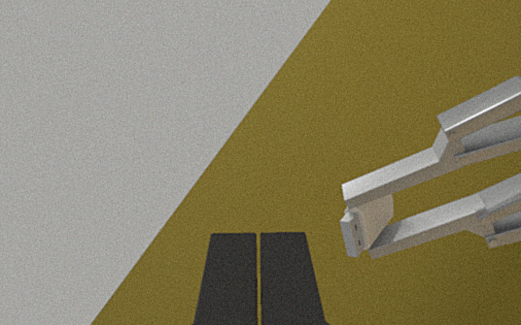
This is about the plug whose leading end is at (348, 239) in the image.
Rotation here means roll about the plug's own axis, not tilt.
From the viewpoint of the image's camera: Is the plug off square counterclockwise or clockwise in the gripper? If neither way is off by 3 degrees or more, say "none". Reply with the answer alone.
Clockwise

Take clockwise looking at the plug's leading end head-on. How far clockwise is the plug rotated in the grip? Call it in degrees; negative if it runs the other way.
8.8

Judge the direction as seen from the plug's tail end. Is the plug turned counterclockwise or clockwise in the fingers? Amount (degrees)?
Counterclockwise, 8.8 degrees
